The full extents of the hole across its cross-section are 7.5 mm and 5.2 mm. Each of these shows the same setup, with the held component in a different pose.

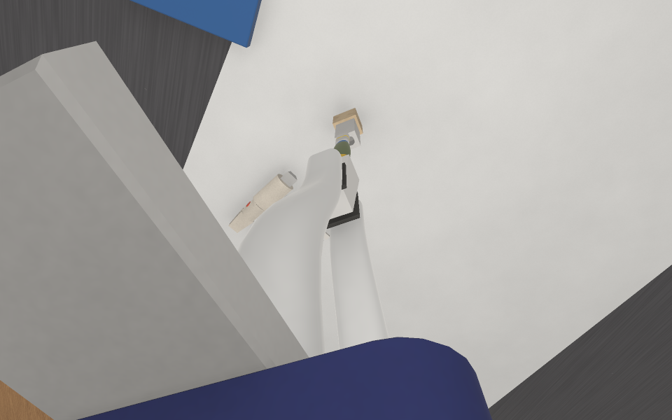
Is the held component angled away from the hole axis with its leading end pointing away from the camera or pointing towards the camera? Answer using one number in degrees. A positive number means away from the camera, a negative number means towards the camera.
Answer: +1.8
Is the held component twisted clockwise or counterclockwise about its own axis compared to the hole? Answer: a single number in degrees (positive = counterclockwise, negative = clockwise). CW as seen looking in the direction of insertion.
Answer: 0.0
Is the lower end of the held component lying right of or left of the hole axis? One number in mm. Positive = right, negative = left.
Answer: -3
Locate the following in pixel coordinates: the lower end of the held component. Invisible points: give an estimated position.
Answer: [343, 137]
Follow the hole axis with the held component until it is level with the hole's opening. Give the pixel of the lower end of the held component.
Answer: [343, 130]

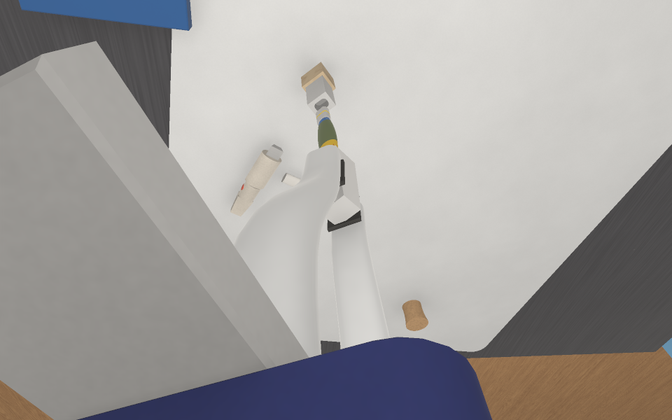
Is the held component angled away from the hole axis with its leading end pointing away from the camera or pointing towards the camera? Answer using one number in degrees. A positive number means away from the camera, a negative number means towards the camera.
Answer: -0.9
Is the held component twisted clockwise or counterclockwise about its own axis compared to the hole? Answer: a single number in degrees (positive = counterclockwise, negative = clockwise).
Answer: +6.8
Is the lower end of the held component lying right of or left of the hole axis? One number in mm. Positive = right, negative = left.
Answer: 0
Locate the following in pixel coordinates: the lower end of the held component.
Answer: [322, 112]
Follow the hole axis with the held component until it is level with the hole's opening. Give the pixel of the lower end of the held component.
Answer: [320, 102]
